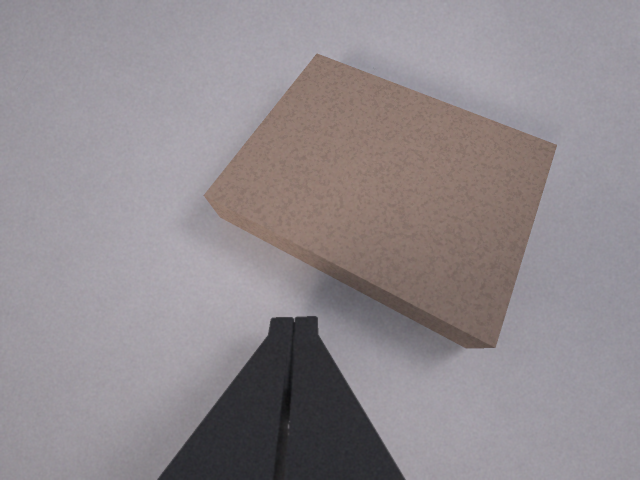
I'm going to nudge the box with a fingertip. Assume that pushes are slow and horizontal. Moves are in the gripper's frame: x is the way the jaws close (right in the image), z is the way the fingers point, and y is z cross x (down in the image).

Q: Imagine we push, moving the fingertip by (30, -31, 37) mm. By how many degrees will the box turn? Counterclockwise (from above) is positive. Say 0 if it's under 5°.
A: 0
